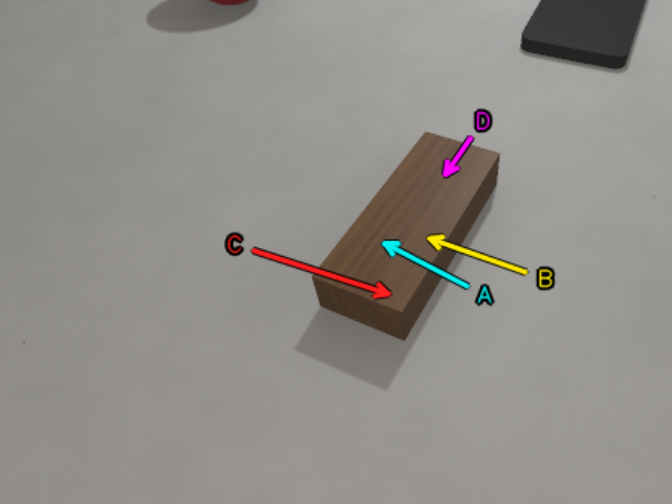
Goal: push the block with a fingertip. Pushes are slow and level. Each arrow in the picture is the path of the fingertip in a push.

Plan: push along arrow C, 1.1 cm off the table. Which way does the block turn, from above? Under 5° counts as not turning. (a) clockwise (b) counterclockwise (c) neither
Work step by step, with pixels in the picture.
The push goes from (253, 250) to (388, 293).
In the picture, it goes mostly right.
The center of mass is at (416, 224).
The push's line passes below the center of mass.
Pushing right, below the center of mass, turns it counterclockwise.
Answer: b
